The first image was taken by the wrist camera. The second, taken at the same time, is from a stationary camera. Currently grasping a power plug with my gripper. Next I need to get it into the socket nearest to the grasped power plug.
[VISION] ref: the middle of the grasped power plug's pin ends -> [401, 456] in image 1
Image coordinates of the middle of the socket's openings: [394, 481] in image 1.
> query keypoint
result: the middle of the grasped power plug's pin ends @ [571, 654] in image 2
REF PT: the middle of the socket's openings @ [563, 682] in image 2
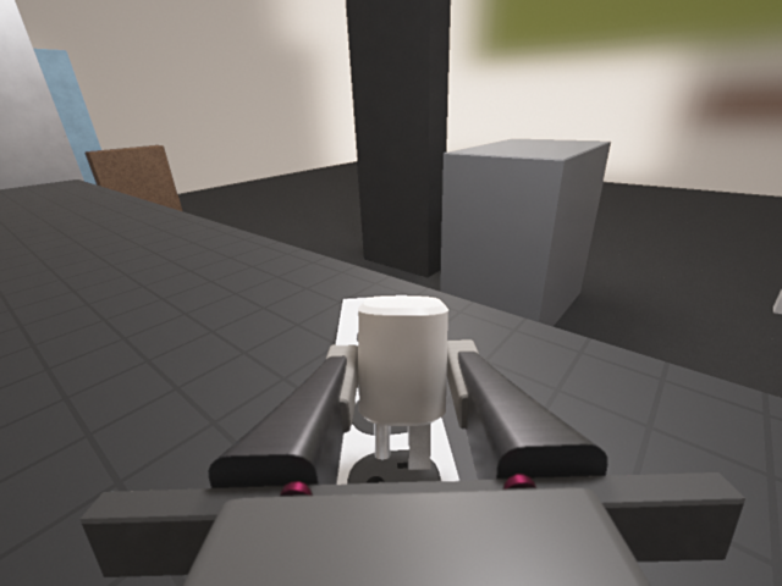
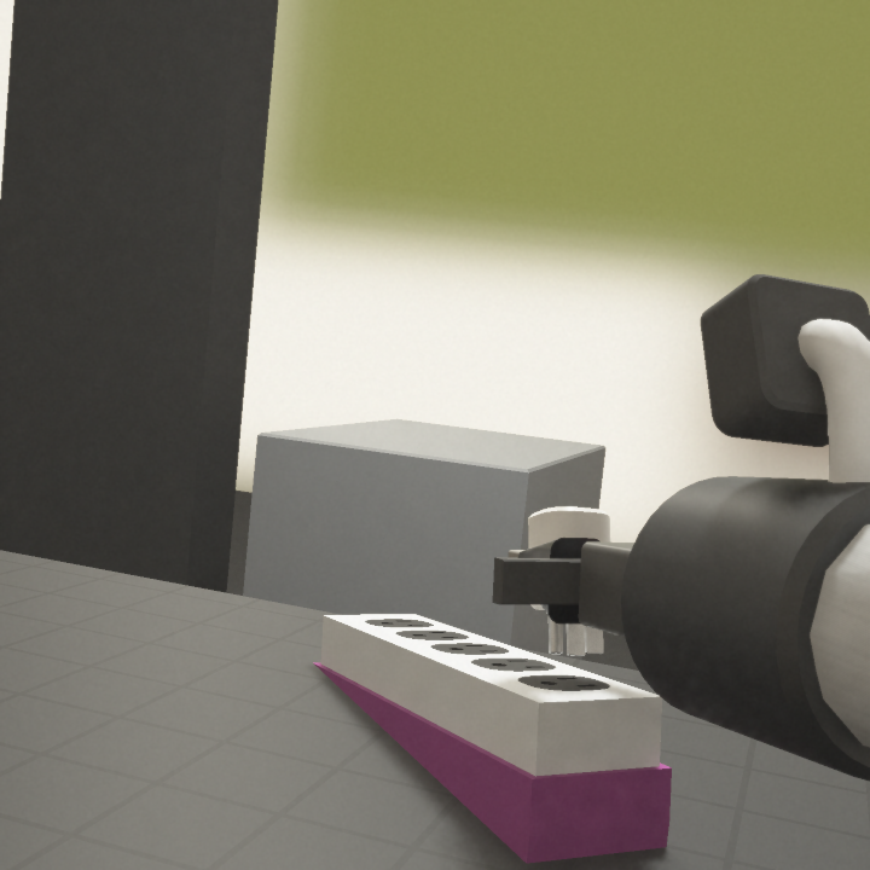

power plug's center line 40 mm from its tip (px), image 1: [402, 328]
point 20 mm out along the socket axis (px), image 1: [391, 429]
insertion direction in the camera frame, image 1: [0.04, 0.94, 0.32]
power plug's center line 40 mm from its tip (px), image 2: [569, 536]
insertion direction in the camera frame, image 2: [-0.05, 1.00, -0.03]
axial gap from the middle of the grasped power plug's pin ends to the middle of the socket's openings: 9.3 mm
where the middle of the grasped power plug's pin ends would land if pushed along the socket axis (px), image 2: [570, 682]
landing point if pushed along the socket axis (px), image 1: [402, 480]

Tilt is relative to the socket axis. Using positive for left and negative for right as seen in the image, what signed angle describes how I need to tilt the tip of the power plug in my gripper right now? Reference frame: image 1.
-3°

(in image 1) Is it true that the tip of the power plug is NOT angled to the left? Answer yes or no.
no

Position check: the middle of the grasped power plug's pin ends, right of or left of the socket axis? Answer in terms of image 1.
right

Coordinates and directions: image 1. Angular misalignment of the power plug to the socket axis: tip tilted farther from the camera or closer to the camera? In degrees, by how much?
closer, 13°

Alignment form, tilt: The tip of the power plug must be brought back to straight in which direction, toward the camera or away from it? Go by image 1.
The tip must be brought back 13° away from the camera.

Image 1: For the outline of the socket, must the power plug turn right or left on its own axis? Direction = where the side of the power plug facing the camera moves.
right

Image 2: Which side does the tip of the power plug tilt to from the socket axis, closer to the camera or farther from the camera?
closer

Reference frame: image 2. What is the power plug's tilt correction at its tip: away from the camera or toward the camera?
The tip needs 13° away from the camera.

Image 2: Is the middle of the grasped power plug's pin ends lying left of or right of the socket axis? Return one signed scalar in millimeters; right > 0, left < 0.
2.2

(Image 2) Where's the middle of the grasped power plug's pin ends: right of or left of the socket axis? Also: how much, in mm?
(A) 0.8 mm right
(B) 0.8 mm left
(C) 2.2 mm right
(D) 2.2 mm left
C
